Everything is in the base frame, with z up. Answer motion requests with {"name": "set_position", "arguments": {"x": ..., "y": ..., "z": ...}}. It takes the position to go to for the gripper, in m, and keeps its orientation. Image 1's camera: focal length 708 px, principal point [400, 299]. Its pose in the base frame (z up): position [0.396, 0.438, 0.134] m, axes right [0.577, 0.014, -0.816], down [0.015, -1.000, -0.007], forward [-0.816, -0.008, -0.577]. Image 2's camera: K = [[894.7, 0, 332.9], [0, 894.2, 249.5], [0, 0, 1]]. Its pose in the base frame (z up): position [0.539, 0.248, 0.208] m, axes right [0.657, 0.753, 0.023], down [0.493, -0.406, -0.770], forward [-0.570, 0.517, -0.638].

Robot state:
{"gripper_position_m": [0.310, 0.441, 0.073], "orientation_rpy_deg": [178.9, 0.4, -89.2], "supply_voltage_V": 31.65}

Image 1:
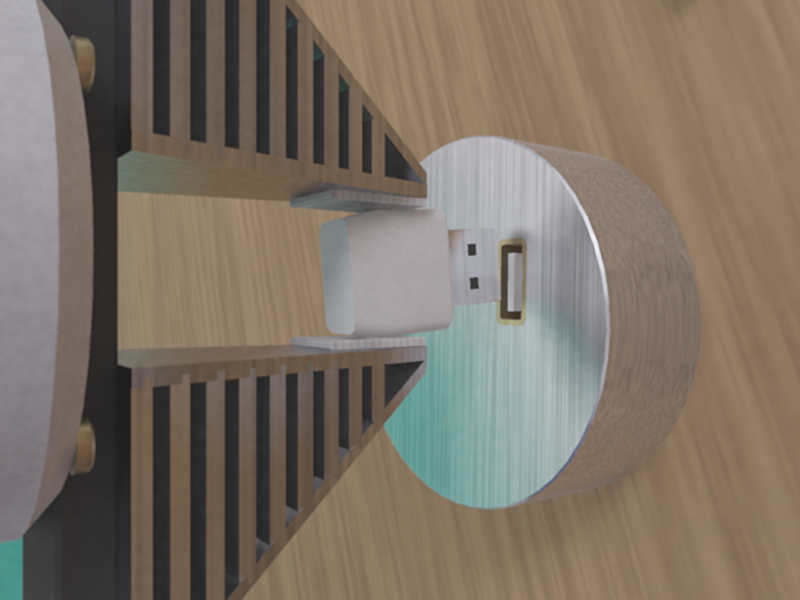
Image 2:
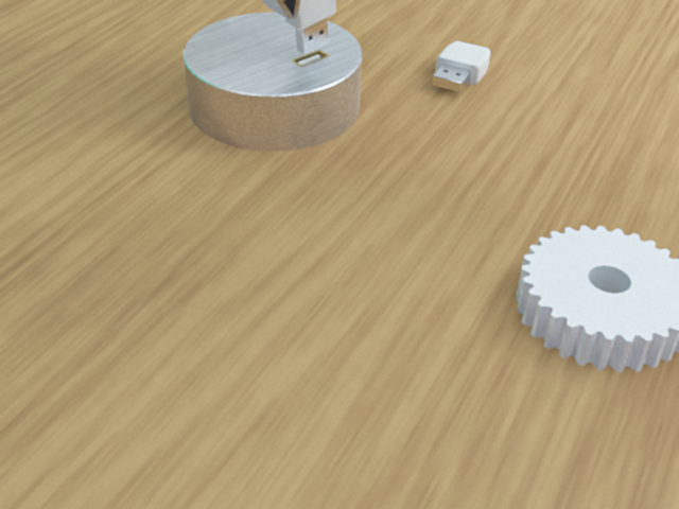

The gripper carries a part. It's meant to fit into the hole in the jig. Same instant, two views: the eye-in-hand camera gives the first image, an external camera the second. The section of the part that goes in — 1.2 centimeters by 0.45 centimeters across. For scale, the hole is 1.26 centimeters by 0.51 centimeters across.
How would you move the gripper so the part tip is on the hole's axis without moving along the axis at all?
{"name": "set_position", "arguments": {"x": 0.312, "y": 0.438, "z": 0.073}}

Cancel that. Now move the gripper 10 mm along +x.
{"name": "set_position", "arguments": {"x": 0.320, "y": 0.441, "z": 0.073}}
